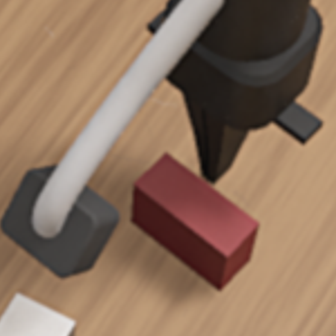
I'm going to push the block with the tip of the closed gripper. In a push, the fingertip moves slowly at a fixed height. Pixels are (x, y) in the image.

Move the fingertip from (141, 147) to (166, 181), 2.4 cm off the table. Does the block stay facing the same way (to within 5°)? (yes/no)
yes
